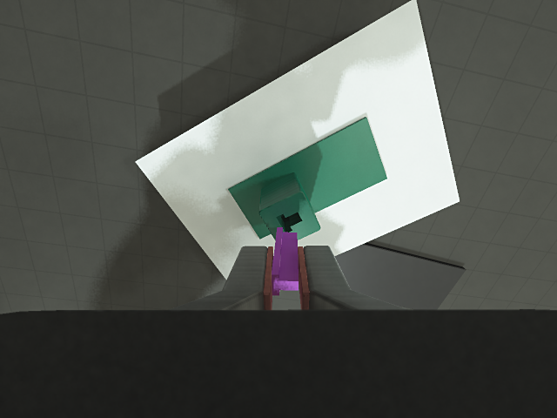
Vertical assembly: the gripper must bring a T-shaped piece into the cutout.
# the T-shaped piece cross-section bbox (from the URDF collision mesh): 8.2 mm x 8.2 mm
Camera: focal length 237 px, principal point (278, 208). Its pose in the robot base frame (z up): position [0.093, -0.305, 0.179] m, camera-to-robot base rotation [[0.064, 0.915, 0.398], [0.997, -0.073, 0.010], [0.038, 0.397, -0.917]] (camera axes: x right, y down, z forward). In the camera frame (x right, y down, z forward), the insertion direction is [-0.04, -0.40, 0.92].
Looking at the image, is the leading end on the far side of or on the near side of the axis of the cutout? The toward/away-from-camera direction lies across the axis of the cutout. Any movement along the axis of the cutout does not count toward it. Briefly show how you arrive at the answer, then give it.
Leading end at (287, 236), cutout at (290, 221)
Gap along the axis ≈ 7.5 mm
Pushed straight in, it lands at (286, 227)
Its miss has a component of 5.6 px to the far side
Scale that way ≈ 2.03 px/mm
Offset = 5.6 / 2.03 = 2.8 mm
Answer: Far side
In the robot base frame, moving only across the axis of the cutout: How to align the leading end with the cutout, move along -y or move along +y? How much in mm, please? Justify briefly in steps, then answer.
Move right ≈ 2.4 mm, along [-0.10, 1.00, 0.00]
Move to the far side ≈ -2.8 mm, along [1.00, 0.10, 0.00]
y: 2.4 × 1.0 + -2.8 × 0.1 = 2.1 mm
Answer: +y, 2.1 mm
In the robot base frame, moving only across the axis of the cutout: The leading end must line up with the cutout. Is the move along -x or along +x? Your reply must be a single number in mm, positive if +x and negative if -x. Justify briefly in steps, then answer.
Move right ≈ 2.4 mm, along [-0.10, 1.00, 0.00]
Move to the far side ≈ -2.8 mm, along [1.00, 0.10, 0.00]
x: 2.4 × -0.1 + -2.8 × 1.0 = -3.0 mm
Answer: -3.0
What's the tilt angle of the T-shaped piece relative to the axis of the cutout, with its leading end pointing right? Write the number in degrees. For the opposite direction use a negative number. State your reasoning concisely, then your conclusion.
Leading end at (287, 236)
20 mm back along its center line: (285, 267)
If it were straight, that would be at (291, 266)
The difference has a component of 5.8 px left
At about 2.98 px/mm, that's 5.8 / 2.98 = 1.9 mm
Its tail end leans asin(1.9 / 20) = 5° that way, so its leading end points right
Answer: 5
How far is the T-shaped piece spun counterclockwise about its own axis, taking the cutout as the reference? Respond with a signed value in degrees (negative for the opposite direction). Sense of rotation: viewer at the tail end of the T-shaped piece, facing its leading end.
-26
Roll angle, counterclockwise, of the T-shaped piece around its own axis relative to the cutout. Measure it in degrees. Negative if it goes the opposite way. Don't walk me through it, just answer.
-26
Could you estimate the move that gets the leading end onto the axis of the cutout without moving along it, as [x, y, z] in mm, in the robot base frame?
[-3.0, 2.1, 0.0]
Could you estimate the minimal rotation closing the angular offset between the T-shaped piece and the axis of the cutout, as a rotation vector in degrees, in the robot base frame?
[-6, -1, 0]
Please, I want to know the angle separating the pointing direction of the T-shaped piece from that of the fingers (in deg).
3°
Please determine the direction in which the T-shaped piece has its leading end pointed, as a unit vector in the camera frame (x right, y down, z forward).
[0.06, -0.42, 0.90]
